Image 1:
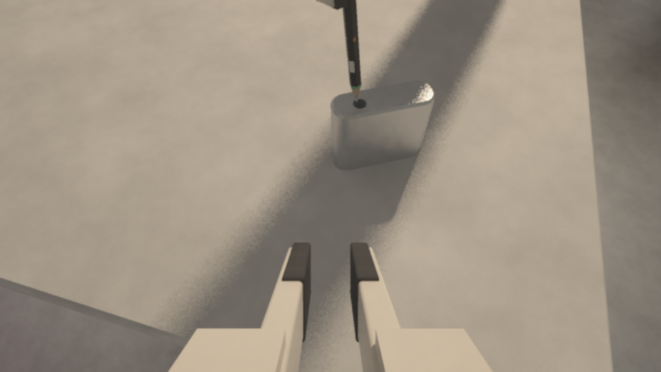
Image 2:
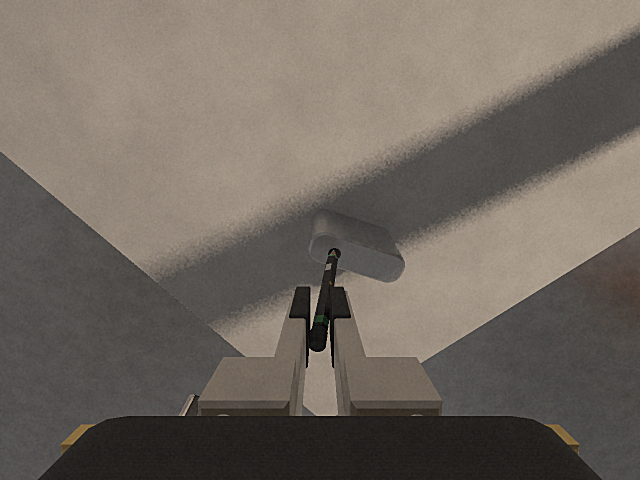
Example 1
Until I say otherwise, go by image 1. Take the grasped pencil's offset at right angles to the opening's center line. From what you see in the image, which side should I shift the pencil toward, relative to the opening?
The right

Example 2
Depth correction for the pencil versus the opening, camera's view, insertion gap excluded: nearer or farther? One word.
nearer

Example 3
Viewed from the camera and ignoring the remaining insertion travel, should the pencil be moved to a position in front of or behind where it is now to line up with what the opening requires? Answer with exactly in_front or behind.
in_front

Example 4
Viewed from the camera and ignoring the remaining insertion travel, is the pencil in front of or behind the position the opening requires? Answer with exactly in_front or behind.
behind

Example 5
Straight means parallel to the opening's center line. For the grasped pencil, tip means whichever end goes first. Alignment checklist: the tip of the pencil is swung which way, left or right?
right

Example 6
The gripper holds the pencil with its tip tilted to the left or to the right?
The tip is tilted to the right.

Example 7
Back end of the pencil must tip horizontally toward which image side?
Right

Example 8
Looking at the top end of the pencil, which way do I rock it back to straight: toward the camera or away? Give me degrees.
Away from the camera, 3°
